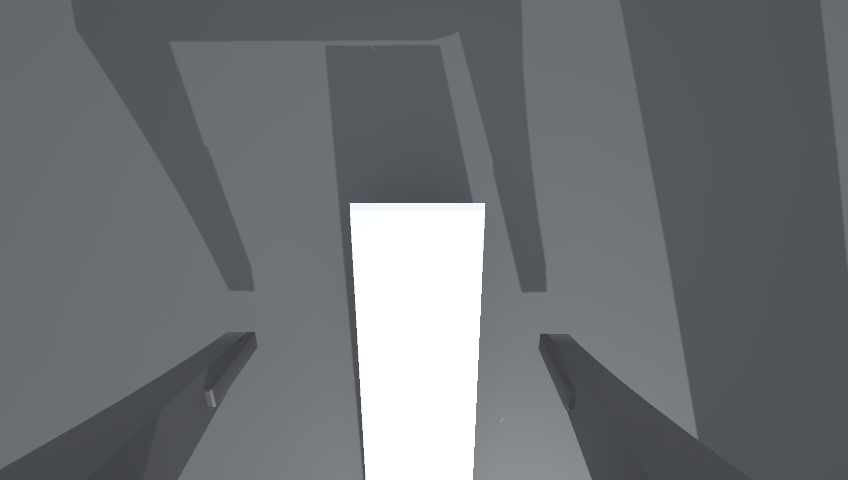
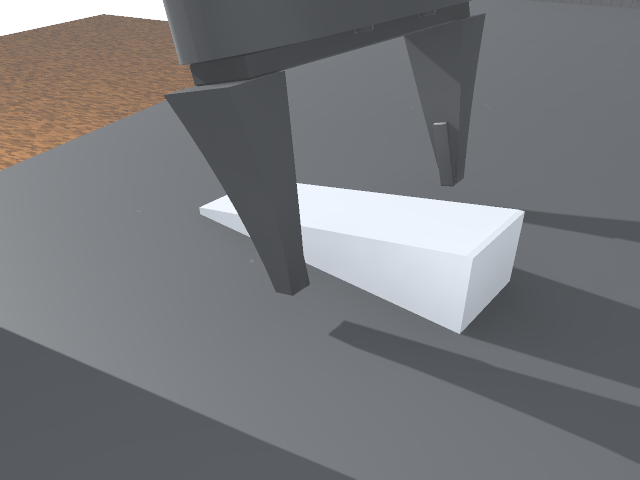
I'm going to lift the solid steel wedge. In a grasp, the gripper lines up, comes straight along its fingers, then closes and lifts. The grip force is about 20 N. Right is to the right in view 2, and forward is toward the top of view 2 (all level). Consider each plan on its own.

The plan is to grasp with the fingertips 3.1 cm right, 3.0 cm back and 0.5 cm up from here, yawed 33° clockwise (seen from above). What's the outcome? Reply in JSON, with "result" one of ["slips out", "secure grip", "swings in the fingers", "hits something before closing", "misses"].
{"result": "slips out"}

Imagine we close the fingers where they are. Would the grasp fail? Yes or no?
No

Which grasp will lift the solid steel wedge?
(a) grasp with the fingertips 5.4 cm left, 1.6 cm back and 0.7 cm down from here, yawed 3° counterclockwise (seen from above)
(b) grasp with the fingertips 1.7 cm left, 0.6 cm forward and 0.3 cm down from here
(b)

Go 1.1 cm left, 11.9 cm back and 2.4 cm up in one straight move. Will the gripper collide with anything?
Yes

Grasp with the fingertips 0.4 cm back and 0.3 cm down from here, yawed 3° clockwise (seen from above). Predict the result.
It's held firmly, and lifts cleanly.

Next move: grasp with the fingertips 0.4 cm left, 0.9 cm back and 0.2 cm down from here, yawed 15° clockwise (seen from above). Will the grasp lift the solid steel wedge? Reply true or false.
true
